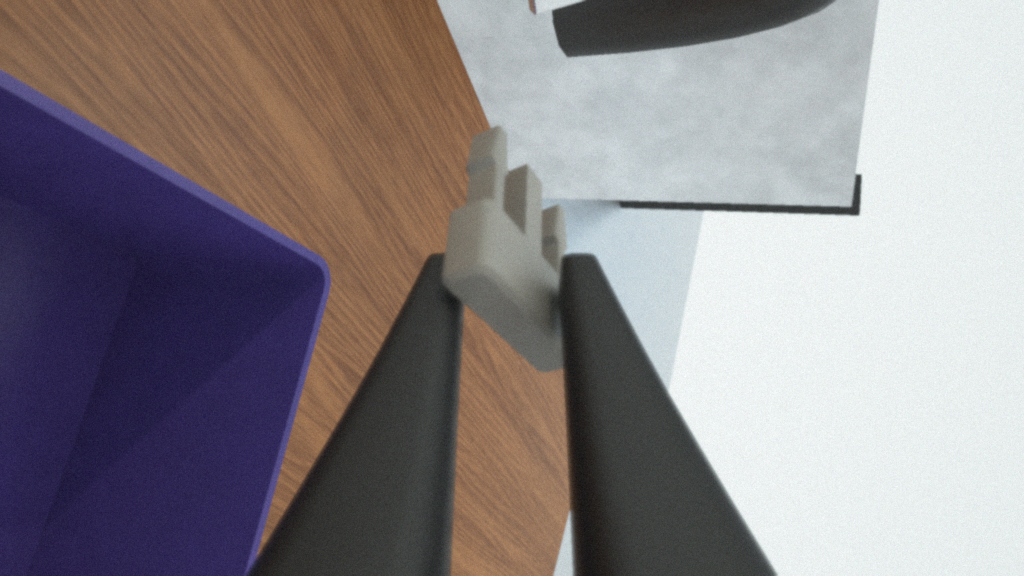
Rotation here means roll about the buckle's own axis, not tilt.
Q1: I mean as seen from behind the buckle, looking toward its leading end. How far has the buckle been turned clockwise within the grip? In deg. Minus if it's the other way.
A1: -30

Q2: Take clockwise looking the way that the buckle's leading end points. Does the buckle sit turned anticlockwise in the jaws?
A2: yes
